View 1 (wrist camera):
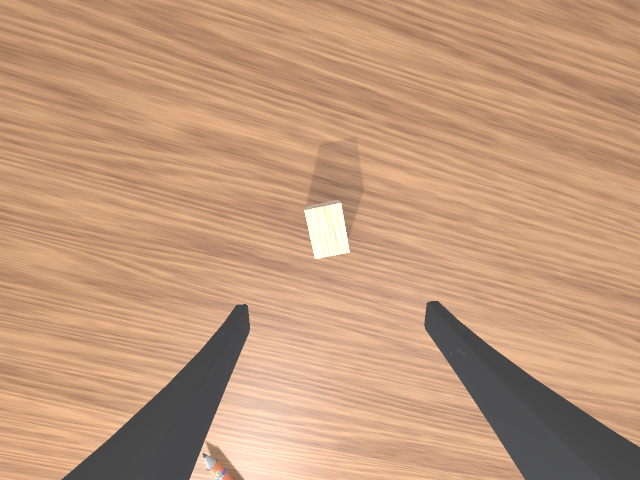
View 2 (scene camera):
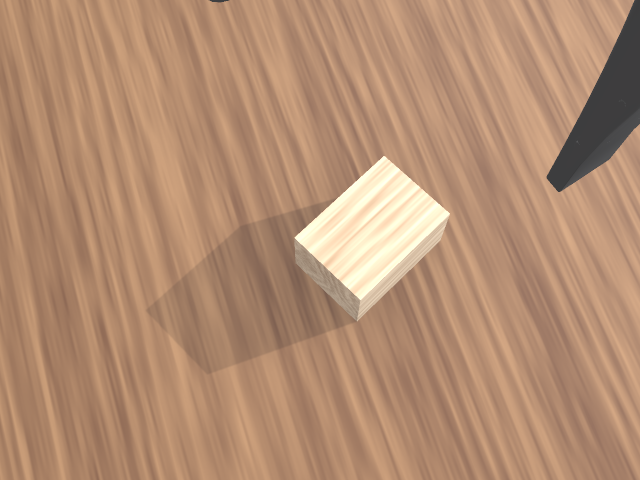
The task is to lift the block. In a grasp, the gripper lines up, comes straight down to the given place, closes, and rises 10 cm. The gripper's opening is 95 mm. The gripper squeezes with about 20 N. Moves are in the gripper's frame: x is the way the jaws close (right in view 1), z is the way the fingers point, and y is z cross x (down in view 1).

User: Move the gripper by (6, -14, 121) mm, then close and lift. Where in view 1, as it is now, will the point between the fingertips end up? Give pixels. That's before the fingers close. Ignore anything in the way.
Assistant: (333, 235)

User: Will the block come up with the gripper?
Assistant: Yes.

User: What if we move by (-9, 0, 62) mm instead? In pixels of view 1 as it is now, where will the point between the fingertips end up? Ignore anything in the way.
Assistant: (319, 271)

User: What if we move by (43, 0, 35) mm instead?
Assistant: (396, 285)

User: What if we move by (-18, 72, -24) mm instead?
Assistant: (304, 464)

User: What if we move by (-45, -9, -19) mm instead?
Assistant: (242, 323)

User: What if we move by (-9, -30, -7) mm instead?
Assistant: (320, 268)

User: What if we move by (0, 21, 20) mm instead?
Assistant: (334, 326)

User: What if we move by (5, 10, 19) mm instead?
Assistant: (342, 312)

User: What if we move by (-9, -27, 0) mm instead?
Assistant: (319, 269)
